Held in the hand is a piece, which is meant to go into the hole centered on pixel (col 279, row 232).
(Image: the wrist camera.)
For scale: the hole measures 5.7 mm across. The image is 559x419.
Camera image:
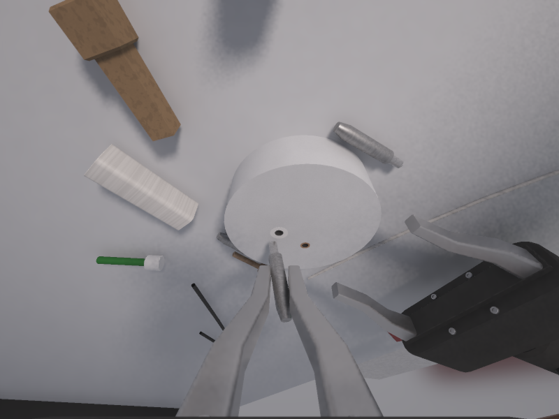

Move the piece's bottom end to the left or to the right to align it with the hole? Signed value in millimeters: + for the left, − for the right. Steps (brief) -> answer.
Tip at (272, 242), hole at (279, 232)
Gap along the axis ≈ 2.9 mm
Pushed straight in, it lands at (272, 239)
Its miss has a component of 6.3 px to the left
Scale that way ≈ 1.51 px/mm
Offset = 6.3 / 1.51 = 4.2 mm
Answer: -4.2
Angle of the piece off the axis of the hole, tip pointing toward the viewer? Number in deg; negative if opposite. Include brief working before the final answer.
Tip at (272, 242)
50 mm back along its center line: (286, 319)
If it were straight, that would be at (270, 320)
The difference has a component of 0.1 px away from the viewer
At about 0.74 px/mm, that's 0.1 / 0.74 = 0.1 mm
Its tail end leans asin(0.1 / 50) = 0° that way
Answer: 0
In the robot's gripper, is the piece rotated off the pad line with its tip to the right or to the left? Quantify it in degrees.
Left, 9 degrees
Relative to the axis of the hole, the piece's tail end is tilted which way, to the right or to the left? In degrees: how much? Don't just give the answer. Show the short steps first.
Tip at (272, 242)
50 mm back along its center line: (286, 319)
If it were straight, that would be at (270, 320)
The difference has a component of 15.5 px to the right
At about 1.93 px/mm, that's 15.5 / 1.93 = 8.0 mm
Its tail end leans asin(8.0 / 50) = 9° that way, so its tip points to the left
Answer: Right, 9 degrees
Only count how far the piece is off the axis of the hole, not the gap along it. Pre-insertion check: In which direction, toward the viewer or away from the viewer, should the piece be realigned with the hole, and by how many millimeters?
Toward the viewer, 6.9 mm
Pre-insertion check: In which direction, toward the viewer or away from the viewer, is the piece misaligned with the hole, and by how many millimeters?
Away from the viewer, 6.9 mm
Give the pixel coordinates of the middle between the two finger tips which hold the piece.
(279, 274)
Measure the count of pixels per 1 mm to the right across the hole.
1.5
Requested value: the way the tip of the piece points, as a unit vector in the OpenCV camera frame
[-0.16, -0.70, 0.70]
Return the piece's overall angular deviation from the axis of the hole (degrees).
9 degrees
